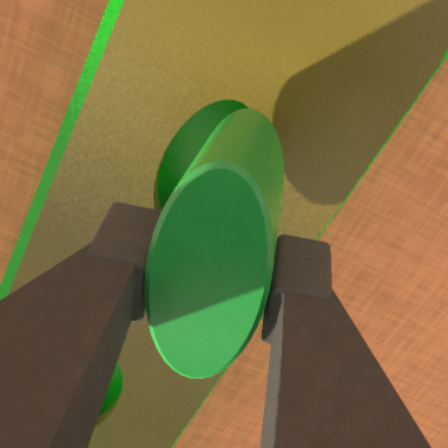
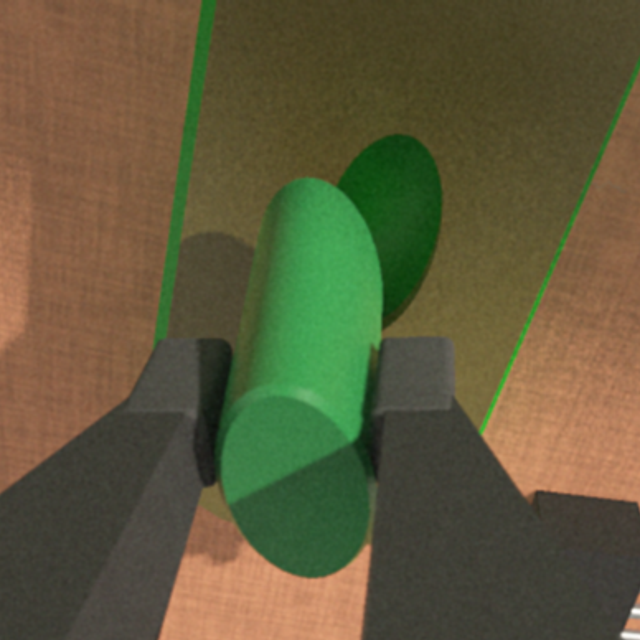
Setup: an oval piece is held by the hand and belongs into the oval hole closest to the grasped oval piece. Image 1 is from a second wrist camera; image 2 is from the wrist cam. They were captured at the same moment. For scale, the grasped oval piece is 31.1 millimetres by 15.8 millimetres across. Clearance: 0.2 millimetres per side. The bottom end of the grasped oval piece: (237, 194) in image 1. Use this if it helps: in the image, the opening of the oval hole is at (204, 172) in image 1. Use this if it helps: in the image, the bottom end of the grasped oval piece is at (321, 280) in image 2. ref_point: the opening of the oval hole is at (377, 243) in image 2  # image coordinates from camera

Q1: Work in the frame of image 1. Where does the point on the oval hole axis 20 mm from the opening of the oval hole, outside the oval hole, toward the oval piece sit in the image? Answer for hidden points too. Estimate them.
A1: (186, 227)
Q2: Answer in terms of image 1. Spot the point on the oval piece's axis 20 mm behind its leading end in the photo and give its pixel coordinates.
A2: (223, 234)
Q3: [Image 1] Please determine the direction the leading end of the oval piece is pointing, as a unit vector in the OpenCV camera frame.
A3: [-0.02, -0.41, 0.91]
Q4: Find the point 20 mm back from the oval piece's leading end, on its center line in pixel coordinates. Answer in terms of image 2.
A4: (309, 387)
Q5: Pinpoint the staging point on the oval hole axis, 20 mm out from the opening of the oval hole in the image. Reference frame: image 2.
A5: (367, 314)
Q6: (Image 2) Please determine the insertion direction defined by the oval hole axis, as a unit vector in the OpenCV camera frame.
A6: [-0.01, -0.57, 0.82]
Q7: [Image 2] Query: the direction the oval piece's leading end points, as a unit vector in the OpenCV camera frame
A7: [-0.04, -0.71, 0.70]
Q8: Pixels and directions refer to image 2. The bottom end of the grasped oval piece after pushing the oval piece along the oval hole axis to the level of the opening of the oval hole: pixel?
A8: (327, 252)
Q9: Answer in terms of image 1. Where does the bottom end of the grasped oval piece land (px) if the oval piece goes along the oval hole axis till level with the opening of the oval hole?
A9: (242, 173)
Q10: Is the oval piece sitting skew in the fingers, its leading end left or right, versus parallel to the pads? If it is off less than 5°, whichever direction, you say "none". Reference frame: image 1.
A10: none
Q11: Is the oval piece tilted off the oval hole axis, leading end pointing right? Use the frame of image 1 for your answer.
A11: Yes
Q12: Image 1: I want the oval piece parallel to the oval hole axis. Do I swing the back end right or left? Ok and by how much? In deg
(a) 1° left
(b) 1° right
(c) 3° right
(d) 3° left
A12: c
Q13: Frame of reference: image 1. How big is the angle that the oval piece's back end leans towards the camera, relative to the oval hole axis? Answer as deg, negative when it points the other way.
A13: 10
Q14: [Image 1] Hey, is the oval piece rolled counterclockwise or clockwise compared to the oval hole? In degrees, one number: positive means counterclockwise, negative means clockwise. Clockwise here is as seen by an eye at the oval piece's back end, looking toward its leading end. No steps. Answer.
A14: 18
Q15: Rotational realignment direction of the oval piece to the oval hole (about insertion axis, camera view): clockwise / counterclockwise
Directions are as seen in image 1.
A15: clockwise
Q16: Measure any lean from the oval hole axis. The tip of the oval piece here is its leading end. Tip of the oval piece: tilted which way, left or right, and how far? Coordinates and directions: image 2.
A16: 4° to the left
